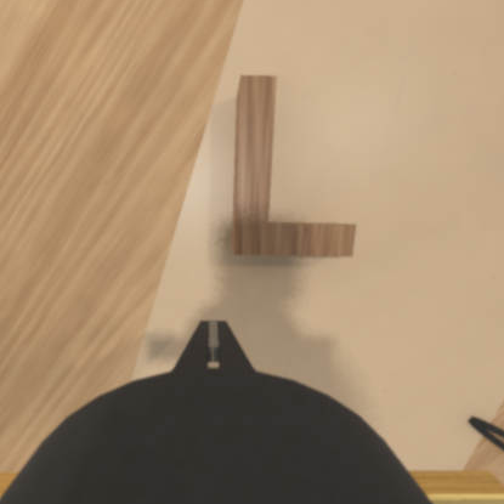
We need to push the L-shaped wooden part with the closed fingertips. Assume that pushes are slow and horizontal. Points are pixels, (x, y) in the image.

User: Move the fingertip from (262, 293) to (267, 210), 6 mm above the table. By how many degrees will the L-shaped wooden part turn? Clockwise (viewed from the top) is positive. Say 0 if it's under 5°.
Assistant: 0
